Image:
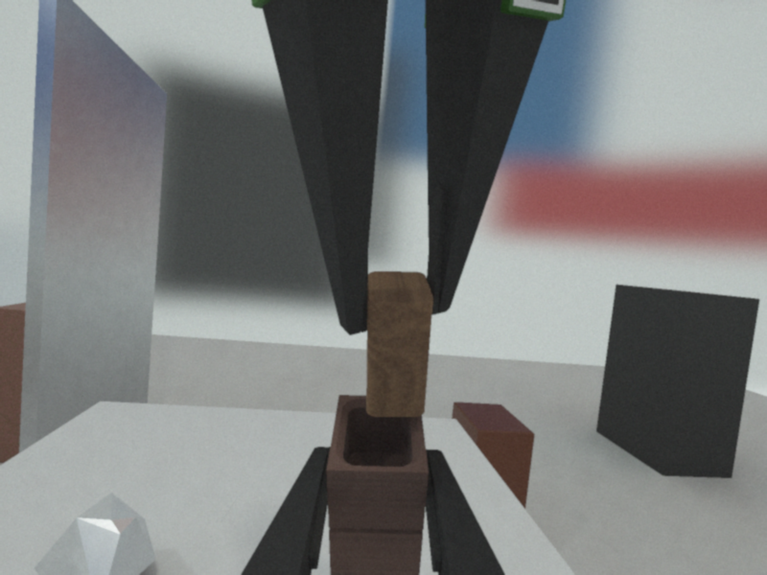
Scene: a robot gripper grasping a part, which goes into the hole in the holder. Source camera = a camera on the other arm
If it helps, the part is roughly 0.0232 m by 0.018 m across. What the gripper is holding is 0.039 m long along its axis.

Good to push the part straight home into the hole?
Not yet. Turn the part 2° clockwise, as seen from its rear end. Move the part 4 mm left and 13 mm towards the camera. Then guide it straight in.
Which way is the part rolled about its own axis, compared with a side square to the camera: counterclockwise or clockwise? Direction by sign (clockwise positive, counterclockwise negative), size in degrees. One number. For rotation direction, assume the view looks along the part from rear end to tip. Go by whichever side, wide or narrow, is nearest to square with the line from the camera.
-5
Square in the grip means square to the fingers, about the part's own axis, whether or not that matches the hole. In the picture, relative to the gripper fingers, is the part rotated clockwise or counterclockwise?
It's rotated clockwise.
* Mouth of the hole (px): (378, 429)
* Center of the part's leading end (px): (394, 393)
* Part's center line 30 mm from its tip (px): (397, 311)
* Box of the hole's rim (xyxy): [341, 402, 413, 461]
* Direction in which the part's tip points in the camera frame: [-0.02, 0.92, 0.39]
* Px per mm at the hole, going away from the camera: 2.3
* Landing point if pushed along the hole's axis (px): (393, 402)
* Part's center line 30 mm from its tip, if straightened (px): (397, 311)
